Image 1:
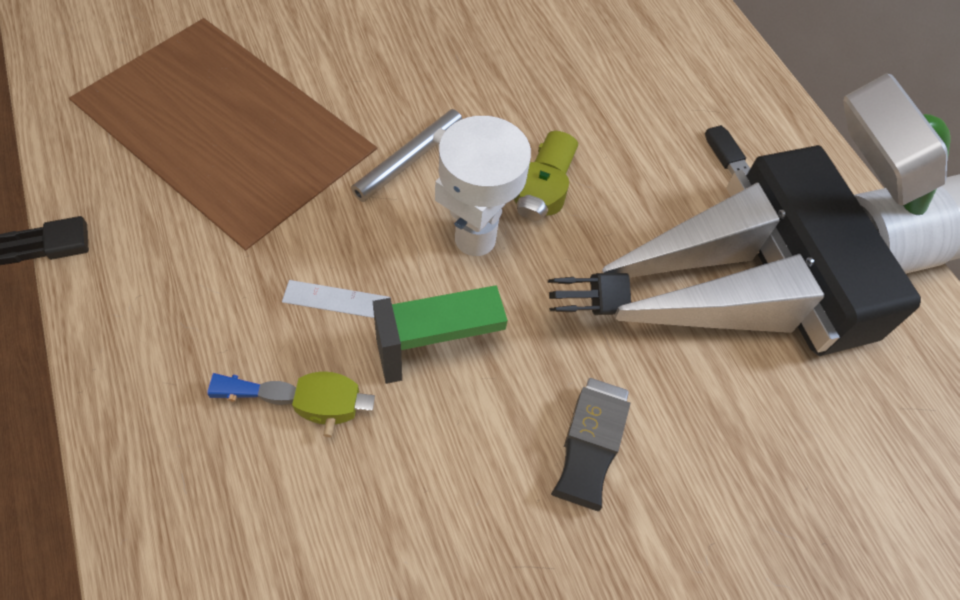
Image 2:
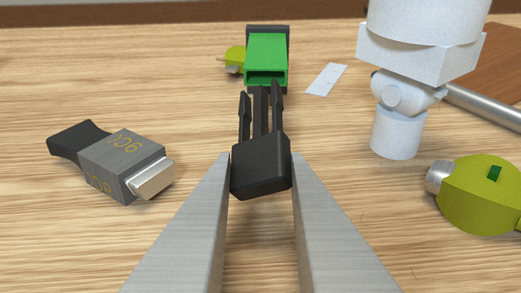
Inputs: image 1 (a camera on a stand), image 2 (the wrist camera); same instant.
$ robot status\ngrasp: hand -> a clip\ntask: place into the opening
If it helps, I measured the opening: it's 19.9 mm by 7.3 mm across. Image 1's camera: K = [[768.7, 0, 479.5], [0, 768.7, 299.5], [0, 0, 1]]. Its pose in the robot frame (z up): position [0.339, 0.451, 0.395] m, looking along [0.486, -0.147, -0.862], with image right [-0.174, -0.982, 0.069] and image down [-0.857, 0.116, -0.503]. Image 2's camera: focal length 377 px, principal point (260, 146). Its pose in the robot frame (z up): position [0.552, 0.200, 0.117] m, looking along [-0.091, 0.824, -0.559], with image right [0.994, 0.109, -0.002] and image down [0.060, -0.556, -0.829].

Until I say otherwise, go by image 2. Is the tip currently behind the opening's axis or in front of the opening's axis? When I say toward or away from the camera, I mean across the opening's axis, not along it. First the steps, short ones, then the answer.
Image 2: tip at (260, 89), opening at (265, 77)
Image 1: tip at (551, 294), opening at (501, 307)
Let g be the gap along the axis, d the offset away from image 2's camera, and s the offset to the right in image 2
s ≈ -1.8 mm
In image 2 it looks 5.4 mm out along the axis: 0.4 g + 0.92 d + 0.01 s = 5.4
In image 1 it looks 27.7 mm out along the axis: 0.98 g - 0.18 d - 0.11 s = 27.7
Solving: g = 27.0 mm, d = -5.8 mm
Final answer: in front

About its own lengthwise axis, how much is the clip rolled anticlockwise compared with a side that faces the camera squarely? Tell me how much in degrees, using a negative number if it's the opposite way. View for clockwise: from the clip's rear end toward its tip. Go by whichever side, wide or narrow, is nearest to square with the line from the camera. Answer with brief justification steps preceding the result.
Across its tip, its midline runs from (244, 96) to (278, 83)
Square to the camera, that would run from (241, 89) to (280, 89)
So it's rolled about 28° anticlockwise
Final answer: 28

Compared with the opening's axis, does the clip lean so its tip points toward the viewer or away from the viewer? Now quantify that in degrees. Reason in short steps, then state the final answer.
Tip at (260, 89)
50 mm back along its center line: (260, 188)
If it were straight, that would be at (255, 154)
The difference has a component of 38.9 px away from the viewer
At about 2.24 px/mm, that's 38.9 / 2.24 = 17.4 mm
Its rear end leans asin(17.4 / 50) = 20° that way, so its tip points toward the viewer
Final answer: toward, 20°

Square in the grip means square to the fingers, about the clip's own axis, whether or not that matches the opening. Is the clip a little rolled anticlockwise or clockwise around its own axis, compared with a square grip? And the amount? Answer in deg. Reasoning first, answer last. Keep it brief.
Across its tip, its midline runs from (244, 96) to (278, 83)
Square in the fingers, that would run from (241, 89) to (280, 89)
So it's rolled about 28° anticlockwise
Final answer: anticlockwise, 28°

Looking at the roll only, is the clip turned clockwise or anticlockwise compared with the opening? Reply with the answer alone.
anticlockwise

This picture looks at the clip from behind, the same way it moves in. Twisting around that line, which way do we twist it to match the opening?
Clockwise.

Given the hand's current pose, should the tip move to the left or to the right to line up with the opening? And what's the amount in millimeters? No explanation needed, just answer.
right, 1.8 mm

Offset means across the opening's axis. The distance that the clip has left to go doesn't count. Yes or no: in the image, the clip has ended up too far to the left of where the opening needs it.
Yes

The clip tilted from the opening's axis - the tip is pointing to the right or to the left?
left

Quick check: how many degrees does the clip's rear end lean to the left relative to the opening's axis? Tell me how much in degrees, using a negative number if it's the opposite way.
-3
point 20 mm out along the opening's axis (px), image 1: (537, 300)
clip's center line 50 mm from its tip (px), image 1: (624, 293)
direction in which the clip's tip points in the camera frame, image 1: [-0.87, 0.02, -0.49]
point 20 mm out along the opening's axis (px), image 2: (264, 94)
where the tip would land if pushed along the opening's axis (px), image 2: (262, 66)
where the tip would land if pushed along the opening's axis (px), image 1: (503, 304)
